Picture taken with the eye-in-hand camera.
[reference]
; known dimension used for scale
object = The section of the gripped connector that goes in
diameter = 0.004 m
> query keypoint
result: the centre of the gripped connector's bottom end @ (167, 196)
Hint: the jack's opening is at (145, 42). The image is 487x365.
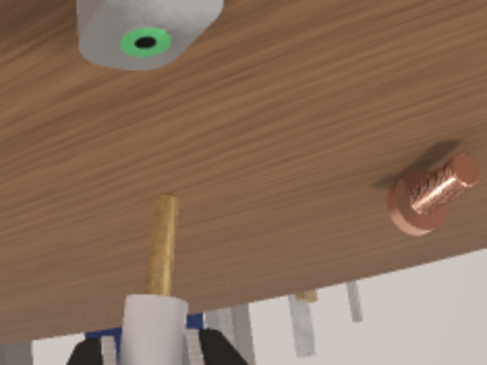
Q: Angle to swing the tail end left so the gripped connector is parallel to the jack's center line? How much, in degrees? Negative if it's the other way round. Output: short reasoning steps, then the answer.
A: Tip at (167, 196)
20 mm back along its center line: (155, 313)
If it were straight, that would be at (180, 313)
The difference has a component of 25.0 px left
At about 6.27 px/mm, that's 25.0 / 6.27 = 4.0 mm
Its tail end leans asin(4.0 / 20) = 12° that way, so its tip points right
Final answer: -12

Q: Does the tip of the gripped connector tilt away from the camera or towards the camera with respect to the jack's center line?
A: Away

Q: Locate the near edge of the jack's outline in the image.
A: (144, 36)

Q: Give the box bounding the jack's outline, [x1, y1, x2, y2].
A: [134, 36, 156, 48]

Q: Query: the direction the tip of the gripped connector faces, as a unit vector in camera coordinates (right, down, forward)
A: [0.11, -0.93, 0.35]

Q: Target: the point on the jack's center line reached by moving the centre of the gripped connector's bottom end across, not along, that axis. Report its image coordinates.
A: (164, 198)

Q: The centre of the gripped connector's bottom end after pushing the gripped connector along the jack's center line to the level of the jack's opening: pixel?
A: (148, 39)
